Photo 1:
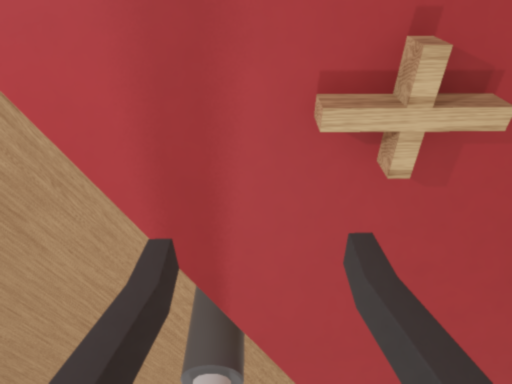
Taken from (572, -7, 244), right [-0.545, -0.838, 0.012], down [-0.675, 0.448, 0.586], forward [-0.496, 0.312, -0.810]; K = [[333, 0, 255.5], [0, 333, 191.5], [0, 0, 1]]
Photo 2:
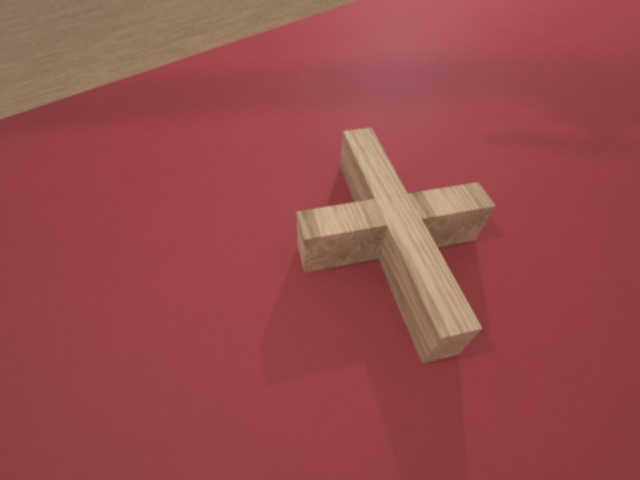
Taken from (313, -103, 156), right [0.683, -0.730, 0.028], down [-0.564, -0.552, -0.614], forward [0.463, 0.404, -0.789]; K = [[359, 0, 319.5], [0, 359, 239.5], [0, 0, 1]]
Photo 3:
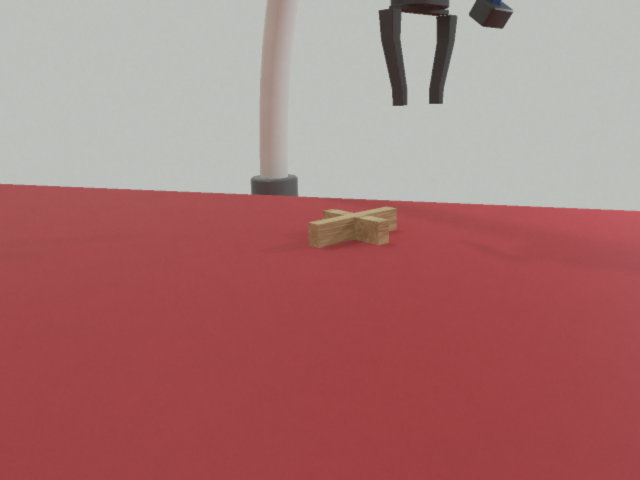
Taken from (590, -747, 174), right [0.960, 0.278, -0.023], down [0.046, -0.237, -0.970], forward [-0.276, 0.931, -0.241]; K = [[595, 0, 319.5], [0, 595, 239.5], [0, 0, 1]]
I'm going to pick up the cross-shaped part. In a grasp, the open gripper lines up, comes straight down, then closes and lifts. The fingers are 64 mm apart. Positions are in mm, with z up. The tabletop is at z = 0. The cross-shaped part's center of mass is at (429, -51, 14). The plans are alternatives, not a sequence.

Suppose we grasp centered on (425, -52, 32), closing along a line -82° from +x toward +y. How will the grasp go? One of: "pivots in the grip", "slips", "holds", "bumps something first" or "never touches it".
never touches it

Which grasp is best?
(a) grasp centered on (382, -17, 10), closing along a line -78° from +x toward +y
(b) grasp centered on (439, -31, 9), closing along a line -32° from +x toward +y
(b)

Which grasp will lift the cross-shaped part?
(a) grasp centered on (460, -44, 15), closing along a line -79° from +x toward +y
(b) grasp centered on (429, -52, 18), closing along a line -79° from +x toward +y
(b)

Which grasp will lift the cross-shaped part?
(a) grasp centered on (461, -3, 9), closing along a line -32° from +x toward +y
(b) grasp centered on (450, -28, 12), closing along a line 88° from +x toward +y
(a)

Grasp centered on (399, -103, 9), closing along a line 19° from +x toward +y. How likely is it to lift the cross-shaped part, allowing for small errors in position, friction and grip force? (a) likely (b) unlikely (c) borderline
c
